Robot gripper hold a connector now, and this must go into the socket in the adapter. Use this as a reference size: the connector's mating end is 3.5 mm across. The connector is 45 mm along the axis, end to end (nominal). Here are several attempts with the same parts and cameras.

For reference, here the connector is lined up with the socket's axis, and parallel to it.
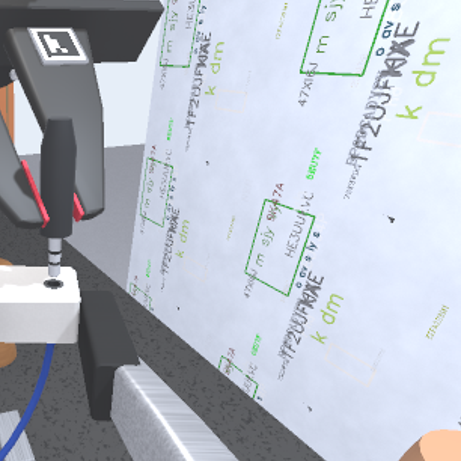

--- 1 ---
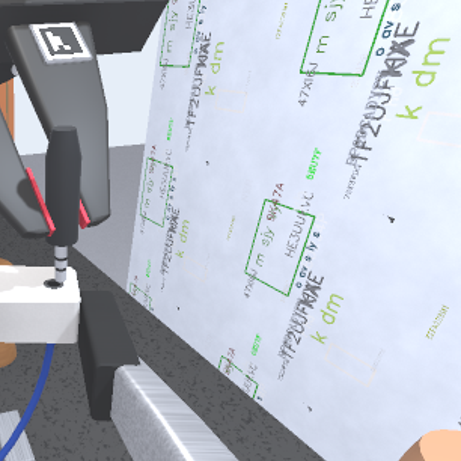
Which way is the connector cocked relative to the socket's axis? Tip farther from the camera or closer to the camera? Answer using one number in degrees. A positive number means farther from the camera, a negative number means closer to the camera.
4
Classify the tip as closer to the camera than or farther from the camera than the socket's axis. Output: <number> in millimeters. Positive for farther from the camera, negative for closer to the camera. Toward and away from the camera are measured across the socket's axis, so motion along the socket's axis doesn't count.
0.7
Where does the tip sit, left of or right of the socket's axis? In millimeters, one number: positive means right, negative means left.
2.0
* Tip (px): [60, 280]
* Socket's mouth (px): [53, 283]
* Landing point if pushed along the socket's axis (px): [60, 283]

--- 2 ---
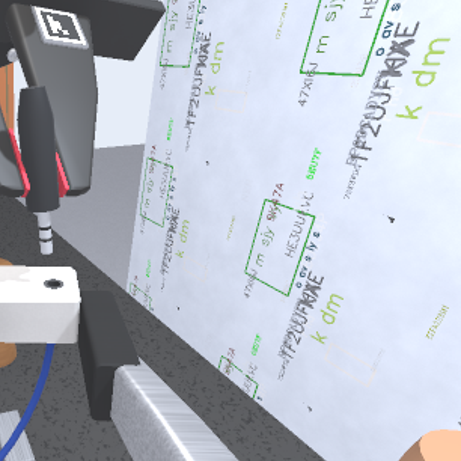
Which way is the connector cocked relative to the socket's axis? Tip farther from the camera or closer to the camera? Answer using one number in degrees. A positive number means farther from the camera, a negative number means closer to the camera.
-1
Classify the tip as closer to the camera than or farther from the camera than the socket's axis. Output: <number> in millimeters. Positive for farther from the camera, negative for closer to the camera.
0.1
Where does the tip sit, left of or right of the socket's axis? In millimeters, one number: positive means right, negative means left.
-2.2
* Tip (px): [47, 253]
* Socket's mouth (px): [53, 283]
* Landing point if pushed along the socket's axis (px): [46, 283]

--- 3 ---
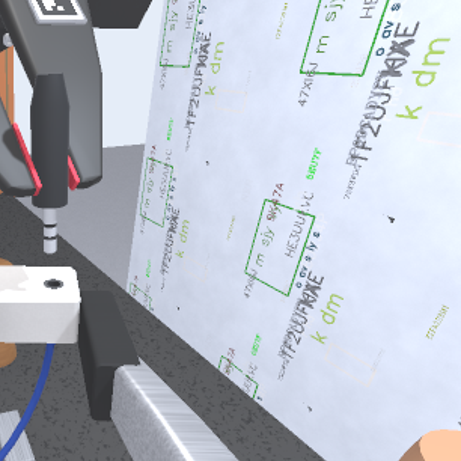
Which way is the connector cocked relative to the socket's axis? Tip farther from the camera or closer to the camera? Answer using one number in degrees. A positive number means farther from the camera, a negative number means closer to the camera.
-1
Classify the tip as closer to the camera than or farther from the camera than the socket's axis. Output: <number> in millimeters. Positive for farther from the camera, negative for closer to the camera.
-5.7
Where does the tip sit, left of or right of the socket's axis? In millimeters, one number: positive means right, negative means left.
-1.4
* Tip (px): [49, 252]
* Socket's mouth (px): [53, 283]
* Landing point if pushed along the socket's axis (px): [48, 293]

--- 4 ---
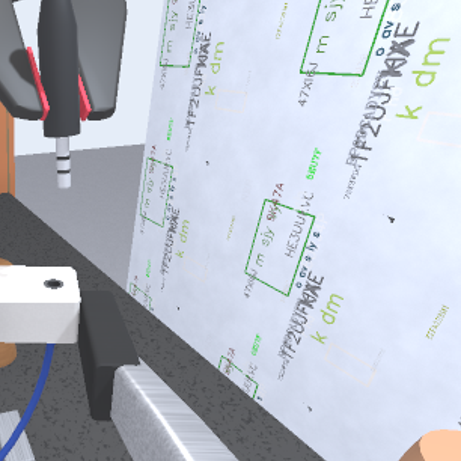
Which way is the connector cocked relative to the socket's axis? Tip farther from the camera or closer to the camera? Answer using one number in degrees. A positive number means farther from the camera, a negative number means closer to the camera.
-1
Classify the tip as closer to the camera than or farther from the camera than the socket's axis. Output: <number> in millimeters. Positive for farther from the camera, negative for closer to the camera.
0.6
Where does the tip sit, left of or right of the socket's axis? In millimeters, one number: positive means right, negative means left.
1.9
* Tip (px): [64, 188]
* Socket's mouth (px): [53, 283]
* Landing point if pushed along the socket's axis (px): [60, 283]

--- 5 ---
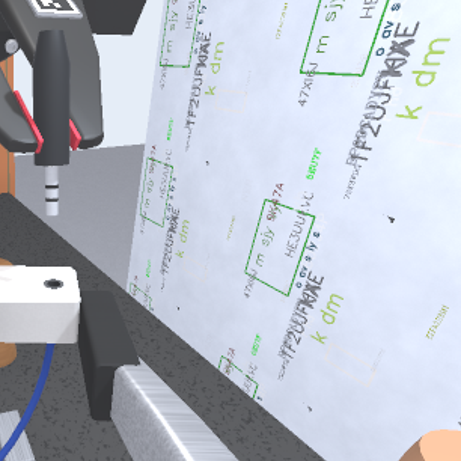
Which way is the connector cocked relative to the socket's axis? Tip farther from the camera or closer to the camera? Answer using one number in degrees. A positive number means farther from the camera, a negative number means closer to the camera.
-7
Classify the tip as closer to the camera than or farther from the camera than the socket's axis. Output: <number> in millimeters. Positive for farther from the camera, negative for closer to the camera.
-1.2
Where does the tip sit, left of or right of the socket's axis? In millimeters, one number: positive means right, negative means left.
-1.2
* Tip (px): [51, 216]
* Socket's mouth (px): [53, 283]
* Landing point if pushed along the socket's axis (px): [49, 285]
